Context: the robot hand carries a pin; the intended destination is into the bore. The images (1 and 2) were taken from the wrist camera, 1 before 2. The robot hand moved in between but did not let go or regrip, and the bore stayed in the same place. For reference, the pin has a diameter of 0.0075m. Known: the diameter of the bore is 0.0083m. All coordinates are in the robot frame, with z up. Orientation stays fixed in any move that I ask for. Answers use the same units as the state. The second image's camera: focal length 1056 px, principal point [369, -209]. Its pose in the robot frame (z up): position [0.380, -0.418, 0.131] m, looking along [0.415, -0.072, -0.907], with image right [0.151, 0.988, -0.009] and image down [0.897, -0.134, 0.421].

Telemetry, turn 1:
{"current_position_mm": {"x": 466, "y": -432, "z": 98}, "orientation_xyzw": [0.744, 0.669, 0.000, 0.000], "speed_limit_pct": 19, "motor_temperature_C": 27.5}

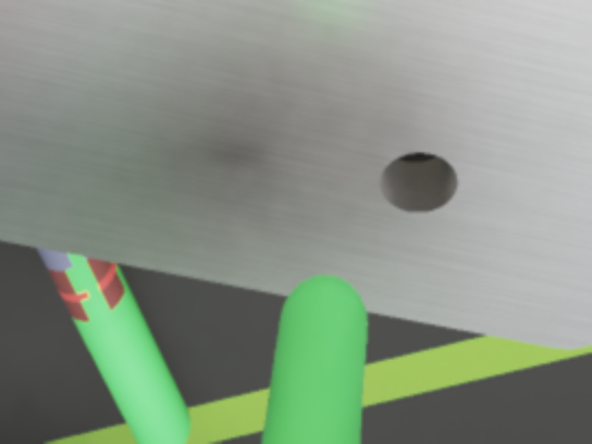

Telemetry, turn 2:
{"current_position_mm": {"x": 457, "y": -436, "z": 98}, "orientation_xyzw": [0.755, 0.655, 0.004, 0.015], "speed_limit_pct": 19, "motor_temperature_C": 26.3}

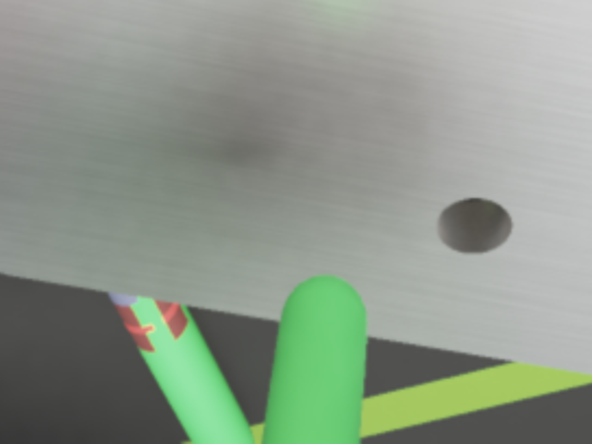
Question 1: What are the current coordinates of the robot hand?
{"x": 457, "y": -436, "z": 98}
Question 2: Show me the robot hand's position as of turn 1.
{"x": 466, "y": -432, "z": 98}
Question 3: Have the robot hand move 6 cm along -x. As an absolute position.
{"x": 397, "y": -436, "z": 98}
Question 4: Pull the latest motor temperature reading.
26.3 C
